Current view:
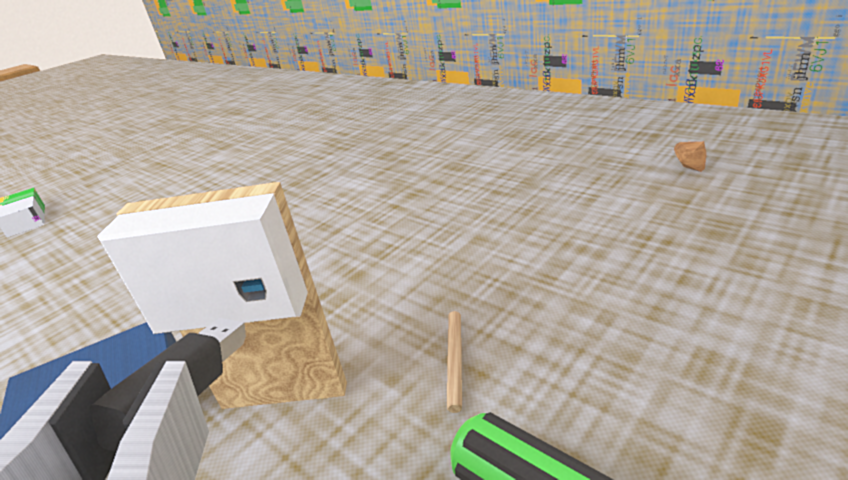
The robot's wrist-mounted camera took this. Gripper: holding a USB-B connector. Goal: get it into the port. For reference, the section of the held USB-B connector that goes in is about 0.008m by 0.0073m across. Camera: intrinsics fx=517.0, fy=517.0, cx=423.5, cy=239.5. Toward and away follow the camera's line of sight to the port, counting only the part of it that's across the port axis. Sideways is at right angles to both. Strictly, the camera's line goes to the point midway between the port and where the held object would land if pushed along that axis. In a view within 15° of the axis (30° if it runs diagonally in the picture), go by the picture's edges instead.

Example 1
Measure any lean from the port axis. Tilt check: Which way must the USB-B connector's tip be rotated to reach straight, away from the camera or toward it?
The tip must be rotated 4° toward the camera.

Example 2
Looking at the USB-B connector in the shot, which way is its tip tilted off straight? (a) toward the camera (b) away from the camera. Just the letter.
b

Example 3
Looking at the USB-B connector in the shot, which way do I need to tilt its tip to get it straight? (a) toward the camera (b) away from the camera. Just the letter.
a

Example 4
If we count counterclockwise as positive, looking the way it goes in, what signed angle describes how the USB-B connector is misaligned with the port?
-9°

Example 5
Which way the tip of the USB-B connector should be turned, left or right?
It should be turned to the left.

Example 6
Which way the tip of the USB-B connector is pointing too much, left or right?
It points too much to the right.
